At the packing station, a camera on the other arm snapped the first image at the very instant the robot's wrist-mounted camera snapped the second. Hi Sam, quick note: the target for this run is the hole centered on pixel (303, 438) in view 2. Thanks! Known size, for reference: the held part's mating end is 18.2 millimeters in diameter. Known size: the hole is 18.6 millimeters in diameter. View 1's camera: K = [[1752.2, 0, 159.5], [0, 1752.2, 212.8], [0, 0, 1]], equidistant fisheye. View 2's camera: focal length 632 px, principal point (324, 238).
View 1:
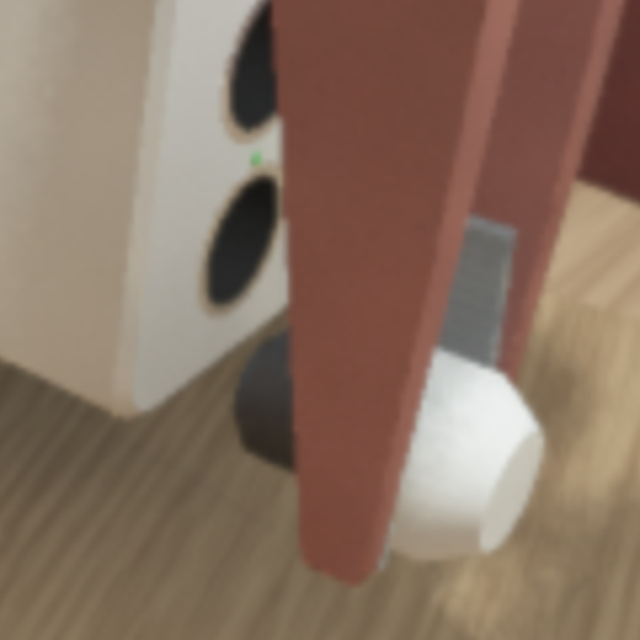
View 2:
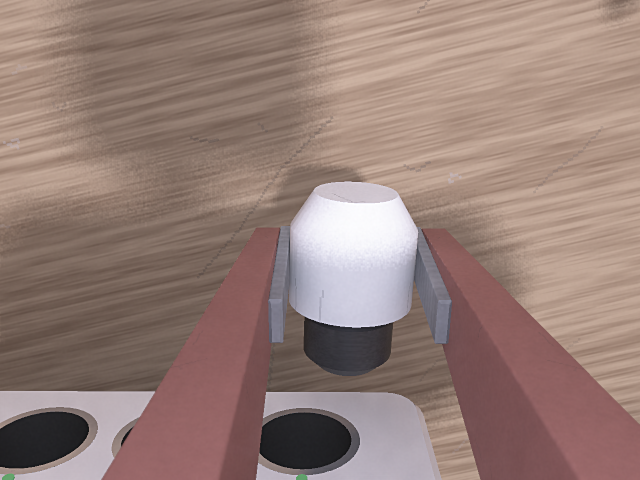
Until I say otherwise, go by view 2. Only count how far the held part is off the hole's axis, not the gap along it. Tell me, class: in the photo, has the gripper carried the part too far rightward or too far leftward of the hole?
It has carried it too far rightward.
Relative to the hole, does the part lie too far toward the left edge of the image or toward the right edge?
It lies too far toward the right edge.
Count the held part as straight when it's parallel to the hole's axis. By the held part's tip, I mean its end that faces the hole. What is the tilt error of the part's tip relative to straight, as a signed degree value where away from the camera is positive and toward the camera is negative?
+2°
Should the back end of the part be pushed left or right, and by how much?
Left, 2°
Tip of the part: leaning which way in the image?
Left
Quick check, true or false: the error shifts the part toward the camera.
False
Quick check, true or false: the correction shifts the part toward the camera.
True
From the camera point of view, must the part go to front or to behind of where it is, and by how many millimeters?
To front, 13.4 mm
